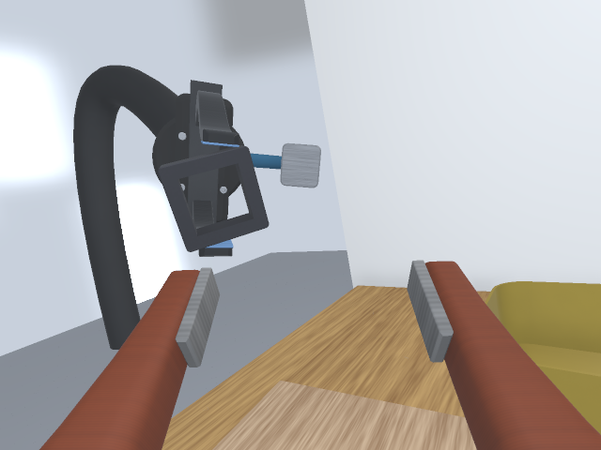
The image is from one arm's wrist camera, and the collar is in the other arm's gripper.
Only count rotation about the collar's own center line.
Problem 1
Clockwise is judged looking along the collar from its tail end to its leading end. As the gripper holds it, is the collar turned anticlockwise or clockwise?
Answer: Clockwise
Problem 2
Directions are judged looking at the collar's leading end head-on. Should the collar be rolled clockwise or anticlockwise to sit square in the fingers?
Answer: Clockwise
